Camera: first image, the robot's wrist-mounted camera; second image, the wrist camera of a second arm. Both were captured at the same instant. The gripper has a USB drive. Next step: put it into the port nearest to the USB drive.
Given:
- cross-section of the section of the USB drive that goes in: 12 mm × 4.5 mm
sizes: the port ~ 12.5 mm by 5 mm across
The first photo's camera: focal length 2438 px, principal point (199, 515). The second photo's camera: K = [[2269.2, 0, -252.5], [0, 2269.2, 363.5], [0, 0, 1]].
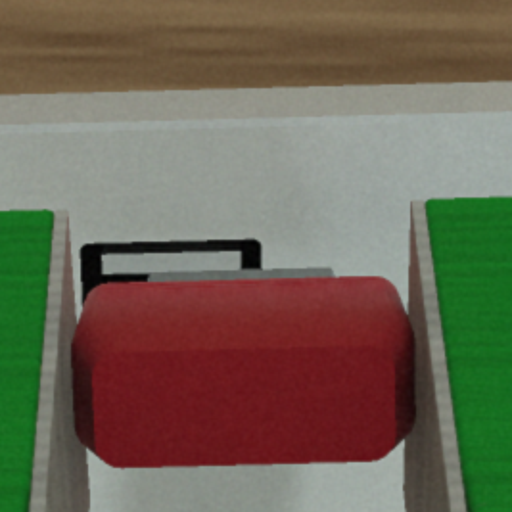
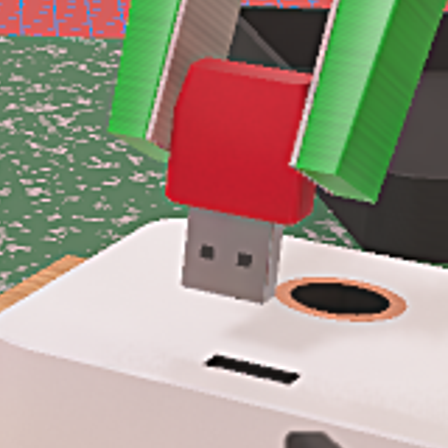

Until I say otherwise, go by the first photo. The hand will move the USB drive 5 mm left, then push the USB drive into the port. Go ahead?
Yes. It's already straight, so go ahead.
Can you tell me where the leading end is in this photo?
(241, 303)
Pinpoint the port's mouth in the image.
(171, 277)
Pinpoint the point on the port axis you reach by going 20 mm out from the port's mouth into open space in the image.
(164, 332)
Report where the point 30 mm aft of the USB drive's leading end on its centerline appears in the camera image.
(244, 404)
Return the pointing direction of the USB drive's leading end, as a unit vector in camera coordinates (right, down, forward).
[0.01, -0.26, 0.96]
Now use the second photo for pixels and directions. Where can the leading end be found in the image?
(227, 291)
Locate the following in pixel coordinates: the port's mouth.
(252, 369)
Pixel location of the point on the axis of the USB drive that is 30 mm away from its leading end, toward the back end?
(253, 76)
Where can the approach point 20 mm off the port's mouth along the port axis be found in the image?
(269, 230)
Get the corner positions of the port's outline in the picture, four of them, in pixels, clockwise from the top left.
(201, 364), (215, 354), (302, 374), (289, 385)
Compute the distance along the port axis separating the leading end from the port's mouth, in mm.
10 mm
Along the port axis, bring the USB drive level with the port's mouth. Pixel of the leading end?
(219, 361)
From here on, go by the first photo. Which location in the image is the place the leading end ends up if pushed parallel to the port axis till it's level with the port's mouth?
(240, 277)
